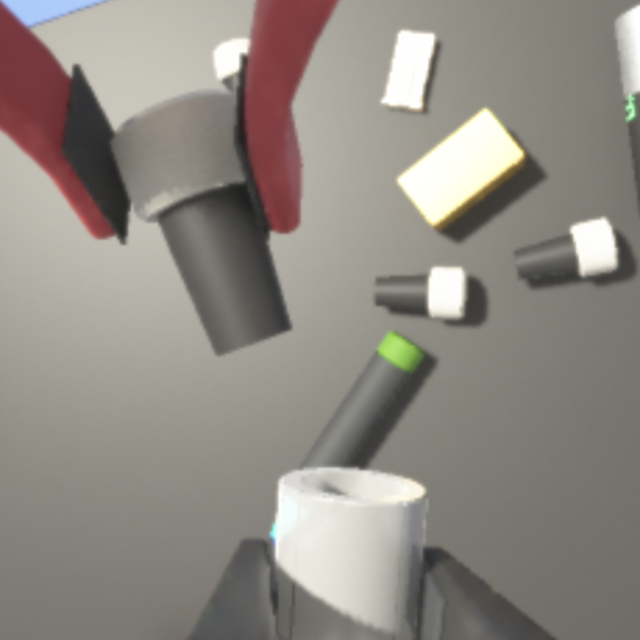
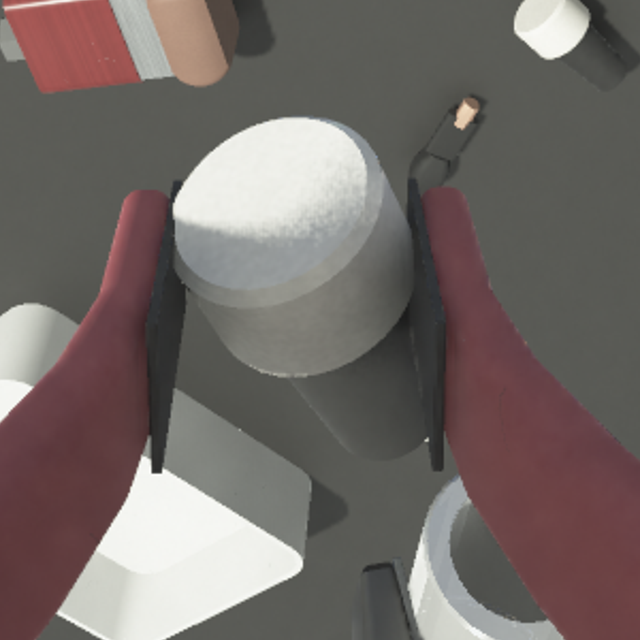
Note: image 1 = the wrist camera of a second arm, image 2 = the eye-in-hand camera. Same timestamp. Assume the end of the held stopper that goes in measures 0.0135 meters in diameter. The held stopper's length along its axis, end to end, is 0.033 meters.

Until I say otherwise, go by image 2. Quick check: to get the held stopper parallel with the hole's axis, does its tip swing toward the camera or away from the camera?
toward
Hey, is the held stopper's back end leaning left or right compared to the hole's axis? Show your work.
Tip at (385, 404)
30 mm back along its center line: (281, 221)
If it were straight, that would be at (427, 204)
The difference has a component of 133.1 px left
At about 12.04 px/mm, that's 133.1 / 12.04 = 11.1 mm
Its back end leans asin(11.1 / 30) = 22° that way, so its tip points right
Final answer: left
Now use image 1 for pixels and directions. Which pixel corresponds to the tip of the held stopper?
(254, 343)
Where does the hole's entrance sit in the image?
(353, 483)
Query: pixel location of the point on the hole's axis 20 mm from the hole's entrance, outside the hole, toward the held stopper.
(364, 332)
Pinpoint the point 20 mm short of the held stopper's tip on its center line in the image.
(205, 206)
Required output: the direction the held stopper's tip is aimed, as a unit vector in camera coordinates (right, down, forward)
[0.34, 0.94, 0.05]
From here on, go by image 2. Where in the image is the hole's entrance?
(518, 550)
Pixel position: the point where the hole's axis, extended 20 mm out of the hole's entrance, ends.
(555, 446)
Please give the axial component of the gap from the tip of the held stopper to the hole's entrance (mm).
17.3 mm
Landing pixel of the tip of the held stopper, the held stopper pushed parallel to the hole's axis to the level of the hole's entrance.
(367, 495)
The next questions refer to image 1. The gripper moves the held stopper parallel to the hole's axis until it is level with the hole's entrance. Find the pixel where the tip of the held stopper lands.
(247, 464)
